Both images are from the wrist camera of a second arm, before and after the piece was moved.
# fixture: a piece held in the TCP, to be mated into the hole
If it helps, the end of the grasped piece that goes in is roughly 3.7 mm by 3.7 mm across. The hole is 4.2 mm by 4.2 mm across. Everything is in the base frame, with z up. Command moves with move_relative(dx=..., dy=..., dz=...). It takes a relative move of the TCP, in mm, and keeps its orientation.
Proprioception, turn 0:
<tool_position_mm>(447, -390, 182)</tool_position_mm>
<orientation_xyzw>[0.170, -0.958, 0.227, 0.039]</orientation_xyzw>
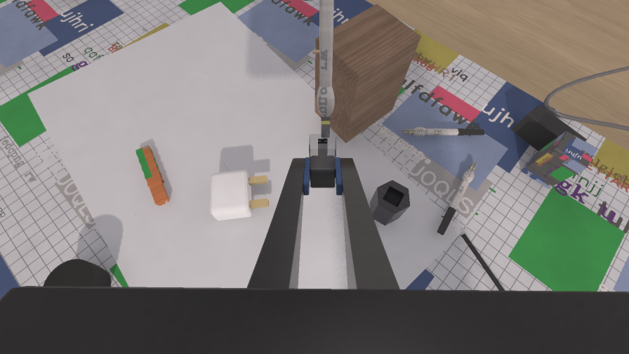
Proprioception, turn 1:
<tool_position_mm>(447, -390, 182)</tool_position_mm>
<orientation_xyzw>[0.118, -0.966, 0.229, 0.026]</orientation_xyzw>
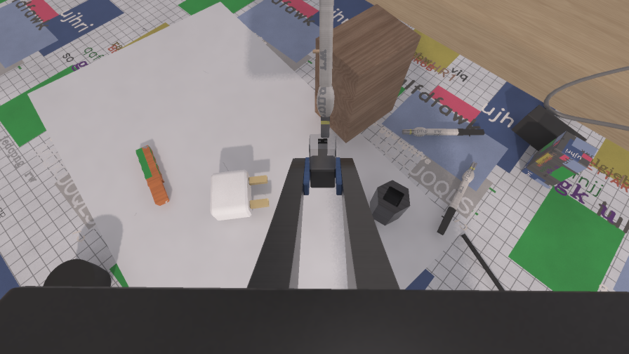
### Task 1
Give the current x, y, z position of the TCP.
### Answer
(447, -390, 182)
